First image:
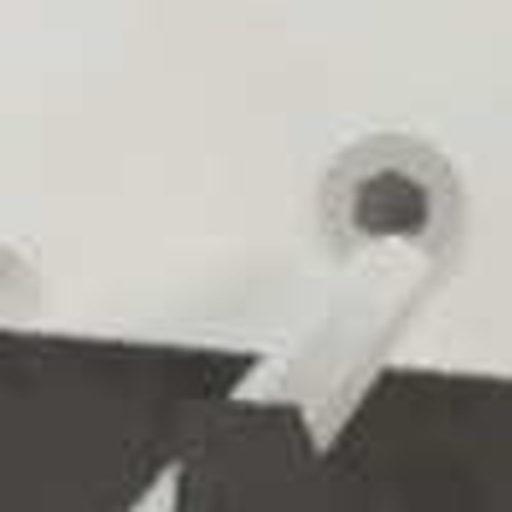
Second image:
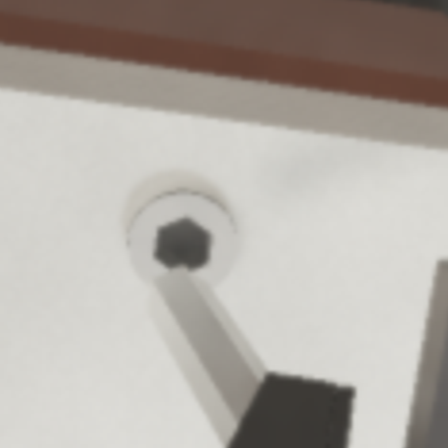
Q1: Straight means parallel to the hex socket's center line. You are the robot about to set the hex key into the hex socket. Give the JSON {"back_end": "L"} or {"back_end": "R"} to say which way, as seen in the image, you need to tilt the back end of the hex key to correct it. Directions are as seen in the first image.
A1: {"back_end": "R"}

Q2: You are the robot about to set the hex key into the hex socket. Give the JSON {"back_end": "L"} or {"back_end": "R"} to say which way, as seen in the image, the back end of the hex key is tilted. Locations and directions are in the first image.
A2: {"back_end": "L"}

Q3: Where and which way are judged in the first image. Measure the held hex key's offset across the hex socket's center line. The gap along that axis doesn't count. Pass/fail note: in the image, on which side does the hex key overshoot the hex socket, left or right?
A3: Right

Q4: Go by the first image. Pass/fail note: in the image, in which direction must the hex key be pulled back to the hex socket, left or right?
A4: Left
